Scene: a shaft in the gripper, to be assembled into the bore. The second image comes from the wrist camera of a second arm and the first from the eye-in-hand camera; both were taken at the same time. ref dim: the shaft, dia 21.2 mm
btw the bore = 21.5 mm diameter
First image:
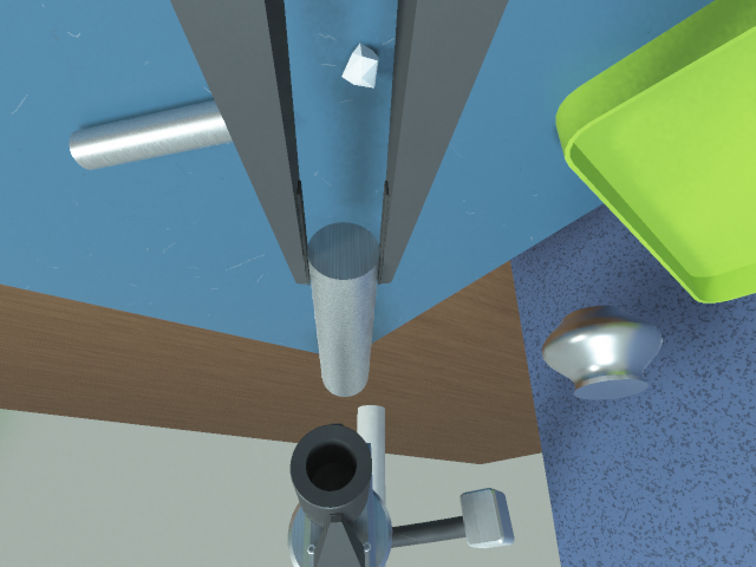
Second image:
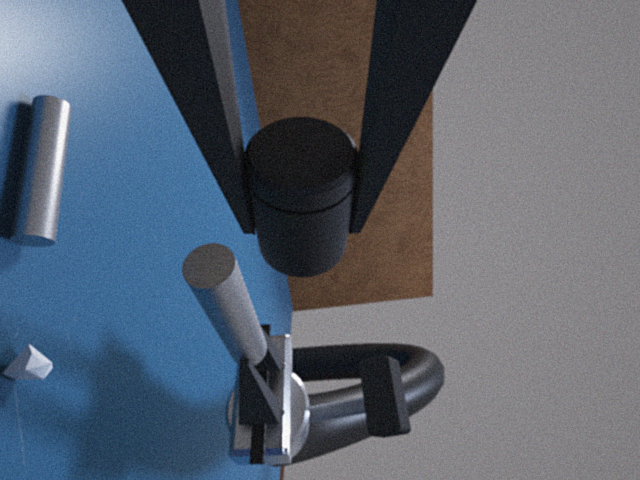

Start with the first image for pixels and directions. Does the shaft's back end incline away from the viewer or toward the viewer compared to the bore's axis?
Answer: Toward
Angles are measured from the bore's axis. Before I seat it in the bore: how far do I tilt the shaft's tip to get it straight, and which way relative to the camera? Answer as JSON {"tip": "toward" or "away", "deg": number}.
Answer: {"tip": "toward", "deg": 3}
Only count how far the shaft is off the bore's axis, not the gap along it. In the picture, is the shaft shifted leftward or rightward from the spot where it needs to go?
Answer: It's shifted rightward.
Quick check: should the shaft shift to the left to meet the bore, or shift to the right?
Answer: It should shift to the left.
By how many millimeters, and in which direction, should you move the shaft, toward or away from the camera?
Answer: 37.2 mm toward the camera
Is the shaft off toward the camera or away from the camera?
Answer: away from the camera
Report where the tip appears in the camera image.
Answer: (345, 374)
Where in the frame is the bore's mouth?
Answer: (331, 464)
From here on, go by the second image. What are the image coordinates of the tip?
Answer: (208, 264)
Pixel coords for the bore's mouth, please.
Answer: (302, 240)
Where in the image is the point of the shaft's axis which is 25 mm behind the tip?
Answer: (222, 294)
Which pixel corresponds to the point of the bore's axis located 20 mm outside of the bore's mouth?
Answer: (302, 267)
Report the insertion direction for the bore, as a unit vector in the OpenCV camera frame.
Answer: [0.03, -0.59, -0.81]
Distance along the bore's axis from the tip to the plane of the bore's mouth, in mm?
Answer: 7.7 mm
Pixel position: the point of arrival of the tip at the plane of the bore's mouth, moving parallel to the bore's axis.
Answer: (204, 254)
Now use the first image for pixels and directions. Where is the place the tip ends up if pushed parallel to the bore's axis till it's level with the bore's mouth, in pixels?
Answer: (345, 381)
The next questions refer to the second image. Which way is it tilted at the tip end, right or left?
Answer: left
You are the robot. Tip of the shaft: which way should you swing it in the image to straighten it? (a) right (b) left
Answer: a
